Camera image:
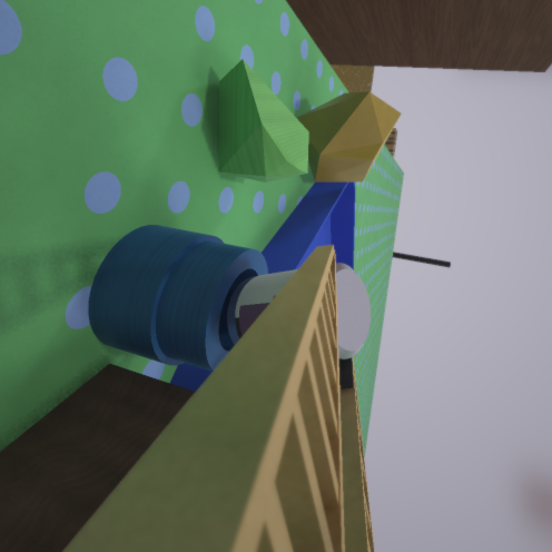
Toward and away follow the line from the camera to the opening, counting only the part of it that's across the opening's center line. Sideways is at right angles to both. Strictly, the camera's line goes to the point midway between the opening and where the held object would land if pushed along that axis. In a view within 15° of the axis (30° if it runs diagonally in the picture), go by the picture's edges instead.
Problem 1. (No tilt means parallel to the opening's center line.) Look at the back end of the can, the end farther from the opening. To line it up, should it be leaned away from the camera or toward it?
Away
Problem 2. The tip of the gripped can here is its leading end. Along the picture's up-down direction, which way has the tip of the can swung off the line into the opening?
Downward
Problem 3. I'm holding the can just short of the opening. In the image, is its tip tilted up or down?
Down
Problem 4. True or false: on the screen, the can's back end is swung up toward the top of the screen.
True
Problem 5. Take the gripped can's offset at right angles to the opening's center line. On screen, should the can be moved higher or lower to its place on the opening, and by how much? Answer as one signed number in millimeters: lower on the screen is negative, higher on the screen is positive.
+1.1 mm
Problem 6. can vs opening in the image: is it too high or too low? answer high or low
low
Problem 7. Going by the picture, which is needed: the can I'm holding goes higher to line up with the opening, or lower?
higher
